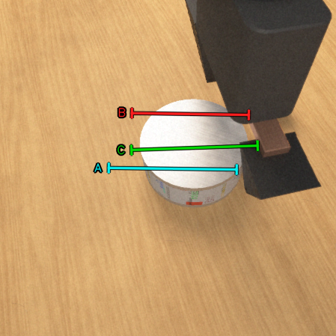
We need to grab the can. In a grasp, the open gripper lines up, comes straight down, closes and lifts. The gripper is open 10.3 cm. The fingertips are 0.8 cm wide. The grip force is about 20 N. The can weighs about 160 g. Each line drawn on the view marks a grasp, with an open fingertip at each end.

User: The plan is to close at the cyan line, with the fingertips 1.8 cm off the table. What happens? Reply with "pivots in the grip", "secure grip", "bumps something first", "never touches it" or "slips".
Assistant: bumps something first
